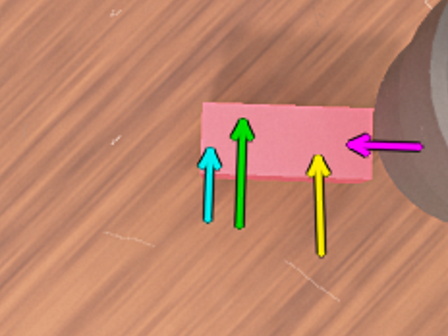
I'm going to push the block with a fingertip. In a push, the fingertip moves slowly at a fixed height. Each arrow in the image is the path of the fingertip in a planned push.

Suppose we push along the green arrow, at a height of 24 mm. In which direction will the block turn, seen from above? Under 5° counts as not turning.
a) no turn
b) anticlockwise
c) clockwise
c
